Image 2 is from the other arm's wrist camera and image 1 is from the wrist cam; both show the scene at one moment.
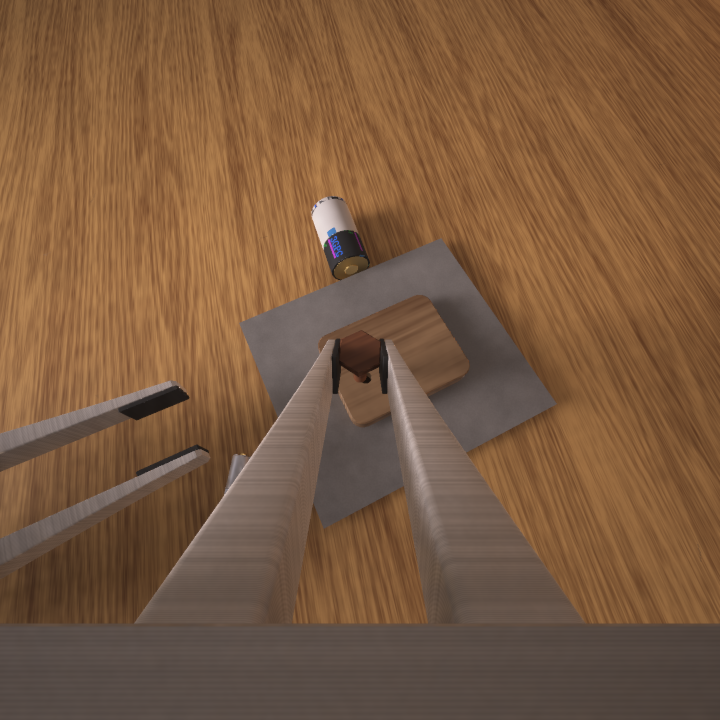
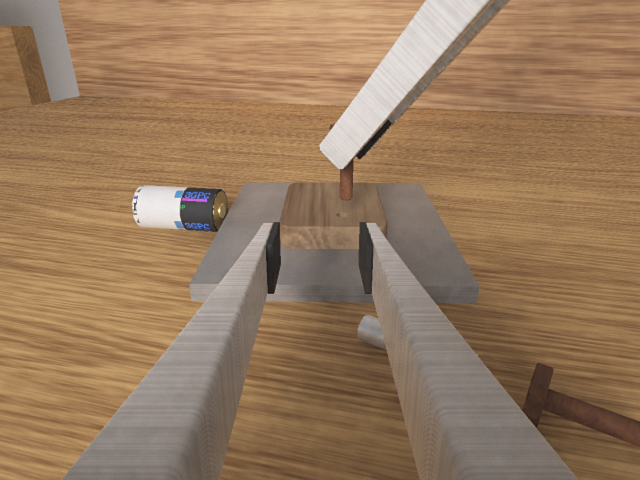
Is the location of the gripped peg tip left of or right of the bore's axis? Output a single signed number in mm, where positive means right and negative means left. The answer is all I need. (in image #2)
1
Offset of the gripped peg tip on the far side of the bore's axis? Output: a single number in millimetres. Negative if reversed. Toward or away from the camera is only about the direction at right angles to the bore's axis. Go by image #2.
-4
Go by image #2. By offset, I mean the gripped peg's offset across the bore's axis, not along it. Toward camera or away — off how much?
4 mm toward the camera.
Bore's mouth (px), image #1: [365, 377]
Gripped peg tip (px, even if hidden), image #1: [360, 376]
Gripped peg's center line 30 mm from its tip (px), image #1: [360, 356]
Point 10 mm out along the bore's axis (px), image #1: [365, 372]
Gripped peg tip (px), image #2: [345, 198]
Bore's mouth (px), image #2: [342, 214]
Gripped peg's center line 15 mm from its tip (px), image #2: [346, 170]
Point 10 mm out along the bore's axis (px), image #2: [343, 197]
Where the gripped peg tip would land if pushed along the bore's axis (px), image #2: [345, 217]
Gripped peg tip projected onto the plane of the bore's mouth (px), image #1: [360, 382]
